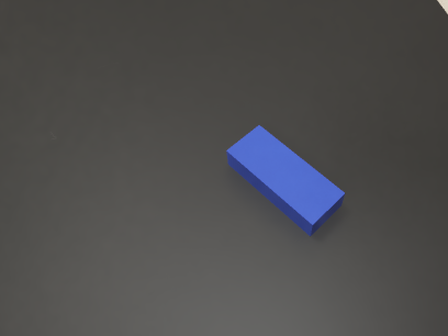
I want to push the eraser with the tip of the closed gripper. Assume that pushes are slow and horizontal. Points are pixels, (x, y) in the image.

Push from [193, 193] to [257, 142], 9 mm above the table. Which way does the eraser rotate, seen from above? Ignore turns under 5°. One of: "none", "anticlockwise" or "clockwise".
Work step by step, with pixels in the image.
In the image, it goes mostly right.
The center of mass is at [283, 178].
The push's line passes above the center of mass.
Pushing right, above the center of mass, turns it clockwise.
Answer: clockwise
